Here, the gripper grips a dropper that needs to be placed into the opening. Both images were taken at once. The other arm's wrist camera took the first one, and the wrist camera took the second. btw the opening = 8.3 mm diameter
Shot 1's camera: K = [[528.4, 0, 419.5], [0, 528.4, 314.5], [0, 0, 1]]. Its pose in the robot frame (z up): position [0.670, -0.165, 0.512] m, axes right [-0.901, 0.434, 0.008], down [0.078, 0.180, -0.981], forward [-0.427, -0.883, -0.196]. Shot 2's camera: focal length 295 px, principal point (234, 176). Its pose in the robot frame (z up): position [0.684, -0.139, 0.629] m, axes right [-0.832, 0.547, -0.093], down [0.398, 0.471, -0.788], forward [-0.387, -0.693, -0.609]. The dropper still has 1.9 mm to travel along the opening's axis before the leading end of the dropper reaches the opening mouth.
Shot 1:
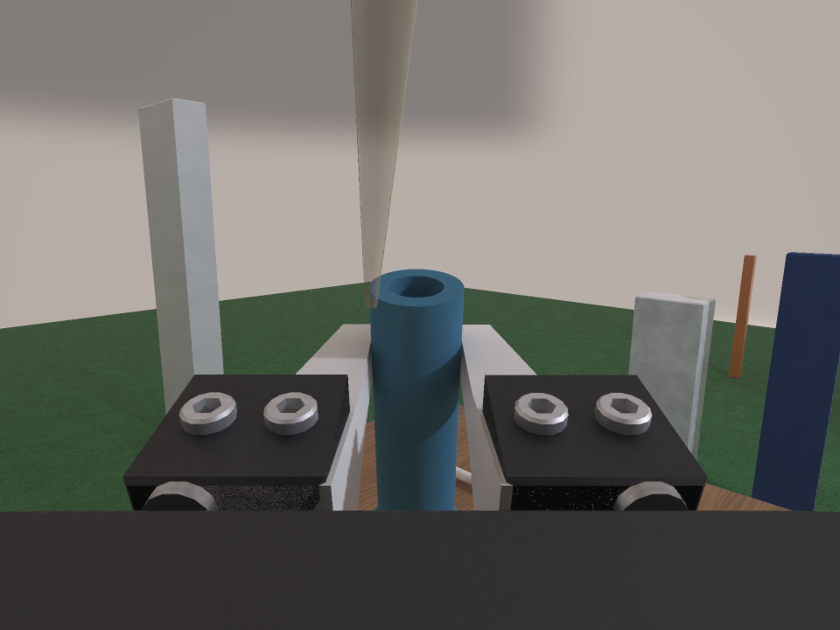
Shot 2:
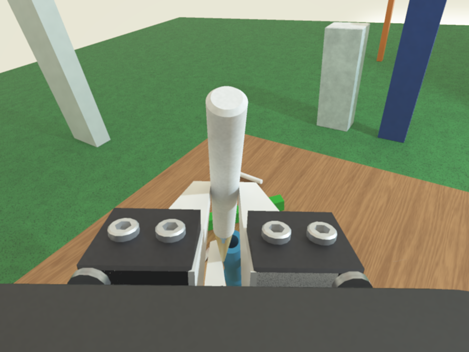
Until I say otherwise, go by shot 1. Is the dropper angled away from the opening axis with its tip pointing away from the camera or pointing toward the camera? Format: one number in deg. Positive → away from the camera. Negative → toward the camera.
+7
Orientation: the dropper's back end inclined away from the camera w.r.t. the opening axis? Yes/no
no
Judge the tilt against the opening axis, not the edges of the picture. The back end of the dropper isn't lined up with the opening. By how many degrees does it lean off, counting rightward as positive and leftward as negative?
+4°
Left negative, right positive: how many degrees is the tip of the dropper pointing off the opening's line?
-4°
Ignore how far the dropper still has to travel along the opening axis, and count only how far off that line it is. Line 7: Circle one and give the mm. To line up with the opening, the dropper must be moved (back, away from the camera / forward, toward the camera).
Back, away from the camera, 10.5 mm
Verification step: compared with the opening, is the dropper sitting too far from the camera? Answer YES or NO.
NO
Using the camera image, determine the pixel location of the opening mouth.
(416, 286)
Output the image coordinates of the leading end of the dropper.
(370, 305)
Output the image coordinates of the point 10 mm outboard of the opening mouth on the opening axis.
(416, 221)
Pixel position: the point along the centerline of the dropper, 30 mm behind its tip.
(381, 49)
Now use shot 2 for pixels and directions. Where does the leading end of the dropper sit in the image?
(223, 260)
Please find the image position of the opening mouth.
(231, 241)
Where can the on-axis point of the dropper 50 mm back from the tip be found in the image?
(223, 224)
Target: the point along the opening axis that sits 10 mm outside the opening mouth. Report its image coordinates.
(229, 233)
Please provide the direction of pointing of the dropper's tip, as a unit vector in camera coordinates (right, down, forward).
[-0.04, 0.52, 0.85]
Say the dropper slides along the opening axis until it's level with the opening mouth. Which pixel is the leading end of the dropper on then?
(223, 261)
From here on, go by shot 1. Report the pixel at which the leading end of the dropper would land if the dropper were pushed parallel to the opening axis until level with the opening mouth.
(371, 318)
